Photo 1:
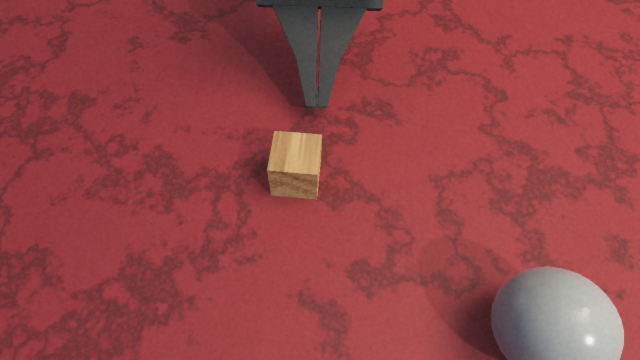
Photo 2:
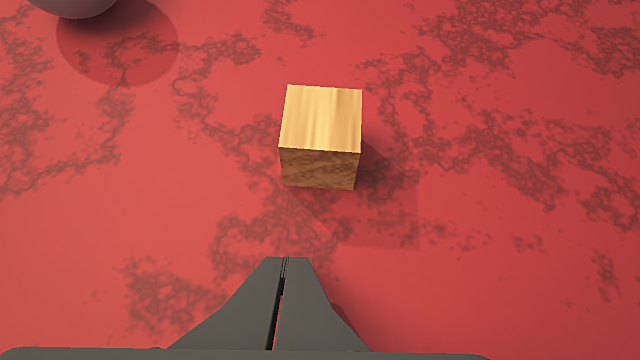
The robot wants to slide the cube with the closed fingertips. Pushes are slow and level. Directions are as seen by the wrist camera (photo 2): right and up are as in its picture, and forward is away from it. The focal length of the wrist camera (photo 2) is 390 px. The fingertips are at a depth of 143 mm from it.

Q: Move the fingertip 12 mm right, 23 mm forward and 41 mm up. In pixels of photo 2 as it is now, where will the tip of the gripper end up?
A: (319, 155)

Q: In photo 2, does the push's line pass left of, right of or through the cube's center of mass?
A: Through it

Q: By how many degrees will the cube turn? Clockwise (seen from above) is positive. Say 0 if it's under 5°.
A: 0

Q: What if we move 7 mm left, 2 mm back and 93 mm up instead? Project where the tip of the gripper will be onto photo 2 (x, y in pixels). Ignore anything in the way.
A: (267, 8)

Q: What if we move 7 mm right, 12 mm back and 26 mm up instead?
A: (304, 195)

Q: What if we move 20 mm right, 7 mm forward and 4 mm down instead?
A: (341, 270)

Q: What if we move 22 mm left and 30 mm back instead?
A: (202, 286)
